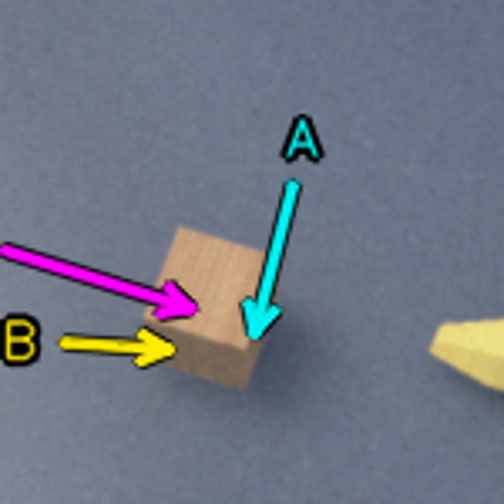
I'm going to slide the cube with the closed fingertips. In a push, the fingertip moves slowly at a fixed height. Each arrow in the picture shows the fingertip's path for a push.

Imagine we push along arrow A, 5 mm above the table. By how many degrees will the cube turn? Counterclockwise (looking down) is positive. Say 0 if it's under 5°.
-45
